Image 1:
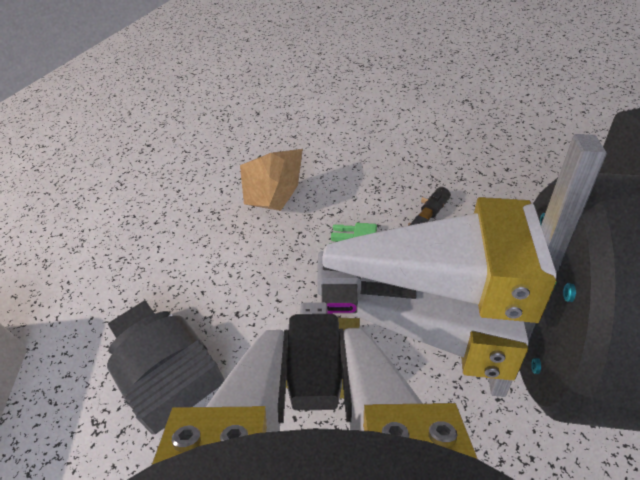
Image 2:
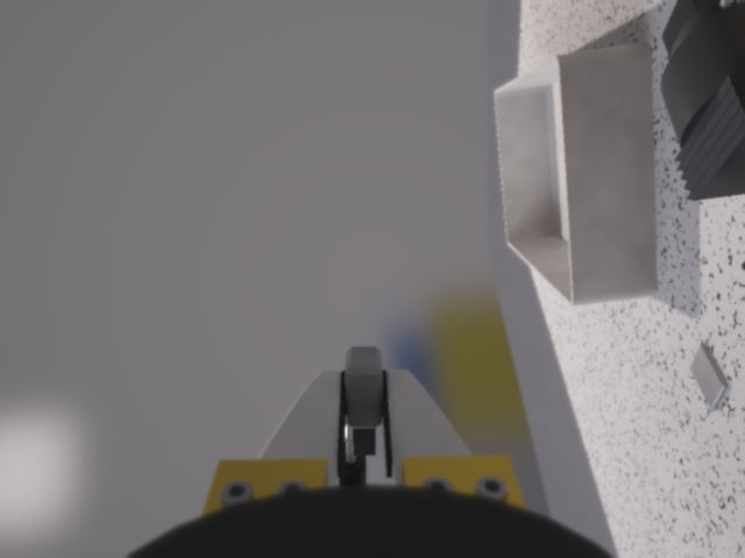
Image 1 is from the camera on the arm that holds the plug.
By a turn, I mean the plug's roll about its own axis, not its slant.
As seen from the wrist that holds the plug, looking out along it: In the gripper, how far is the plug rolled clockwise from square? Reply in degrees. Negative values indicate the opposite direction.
-0.6
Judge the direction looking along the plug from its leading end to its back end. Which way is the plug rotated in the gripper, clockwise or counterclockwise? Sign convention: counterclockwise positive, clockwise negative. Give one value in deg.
-0.6
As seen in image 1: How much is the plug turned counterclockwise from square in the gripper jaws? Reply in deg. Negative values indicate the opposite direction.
0.6
